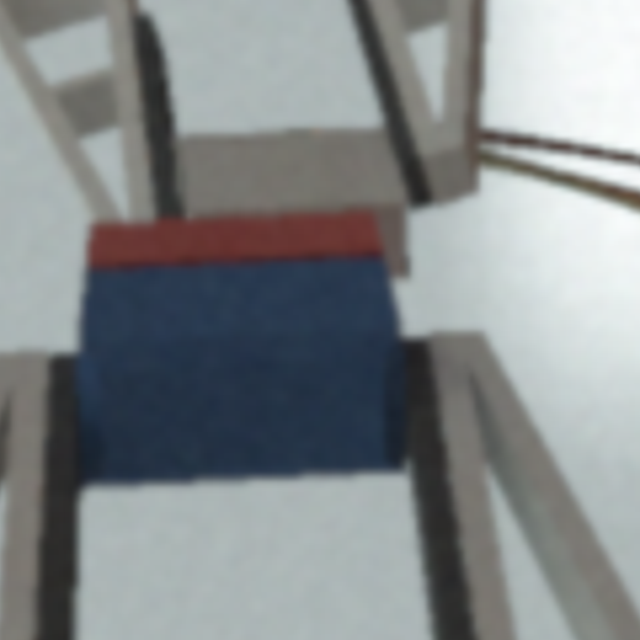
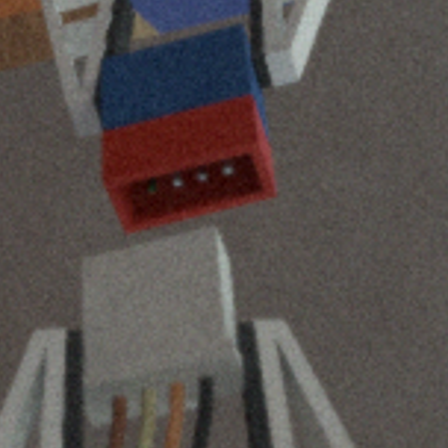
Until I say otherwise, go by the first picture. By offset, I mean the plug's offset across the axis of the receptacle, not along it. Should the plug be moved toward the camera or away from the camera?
toward the camera
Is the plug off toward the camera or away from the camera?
away from the camera
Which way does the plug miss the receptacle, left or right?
right
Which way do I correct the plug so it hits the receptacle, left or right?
left
